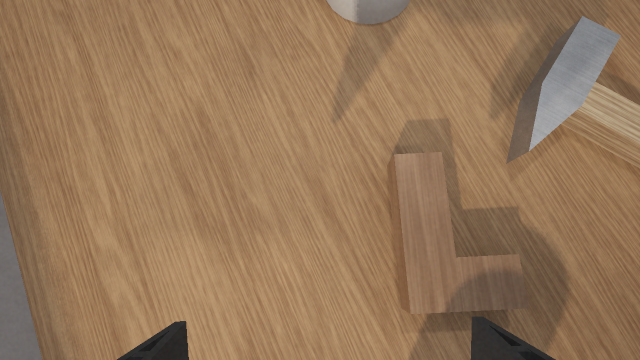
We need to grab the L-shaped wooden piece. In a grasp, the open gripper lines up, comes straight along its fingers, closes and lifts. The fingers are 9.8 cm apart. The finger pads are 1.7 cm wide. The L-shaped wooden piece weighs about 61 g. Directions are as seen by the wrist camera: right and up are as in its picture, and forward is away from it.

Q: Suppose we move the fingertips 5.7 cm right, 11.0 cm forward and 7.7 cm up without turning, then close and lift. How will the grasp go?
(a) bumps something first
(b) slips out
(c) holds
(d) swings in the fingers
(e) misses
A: c

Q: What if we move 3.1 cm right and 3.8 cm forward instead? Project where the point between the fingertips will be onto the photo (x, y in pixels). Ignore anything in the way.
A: [394, 302]

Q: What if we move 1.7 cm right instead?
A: [378, 342]

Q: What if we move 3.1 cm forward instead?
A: [326, 308]

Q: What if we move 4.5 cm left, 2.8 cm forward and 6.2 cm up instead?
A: [222, 166]
